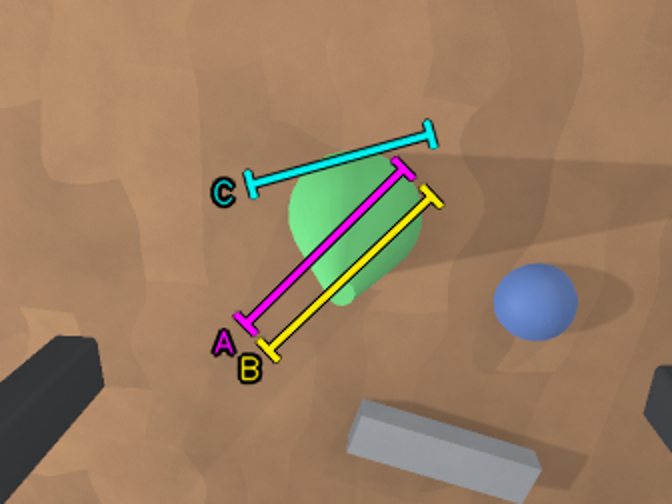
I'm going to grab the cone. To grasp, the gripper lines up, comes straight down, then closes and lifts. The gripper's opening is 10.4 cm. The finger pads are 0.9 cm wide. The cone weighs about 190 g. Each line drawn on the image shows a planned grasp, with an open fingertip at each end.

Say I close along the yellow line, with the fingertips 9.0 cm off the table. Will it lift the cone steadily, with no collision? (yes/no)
yes
